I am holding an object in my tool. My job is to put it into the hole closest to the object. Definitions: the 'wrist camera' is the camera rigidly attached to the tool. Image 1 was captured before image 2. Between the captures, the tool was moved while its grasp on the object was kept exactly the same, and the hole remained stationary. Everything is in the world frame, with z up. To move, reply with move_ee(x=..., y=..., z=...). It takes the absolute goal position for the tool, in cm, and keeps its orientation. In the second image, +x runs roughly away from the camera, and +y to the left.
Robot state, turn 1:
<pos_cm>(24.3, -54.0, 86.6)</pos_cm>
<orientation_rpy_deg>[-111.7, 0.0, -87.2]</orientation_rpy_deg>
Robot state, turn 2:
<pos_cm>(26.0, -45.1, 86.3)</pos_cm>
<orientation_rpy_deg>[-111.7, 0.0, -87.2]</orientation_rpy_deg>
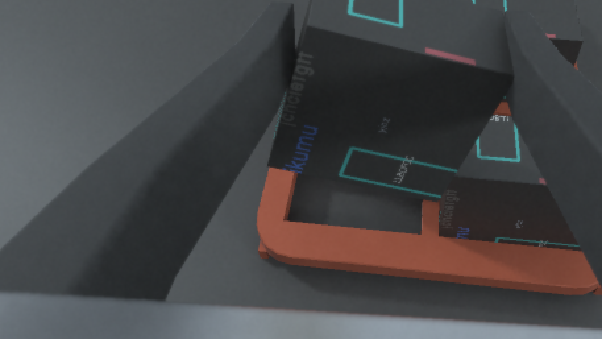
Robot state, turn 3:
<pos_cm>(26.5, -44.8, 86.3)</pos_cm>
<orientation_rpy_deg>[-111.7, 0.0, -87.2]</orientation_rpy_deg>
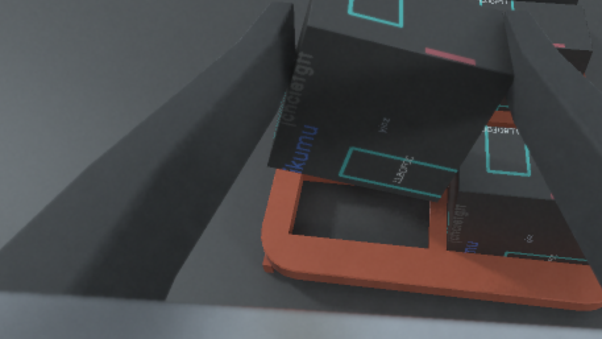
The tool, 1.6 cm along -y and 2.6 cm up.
move_ee(x=26.5, y=-46.4, z=88.9)

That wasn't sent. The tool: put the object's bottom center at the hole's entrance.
move_ee(x=27.3, y=-44.8, z=81.4)
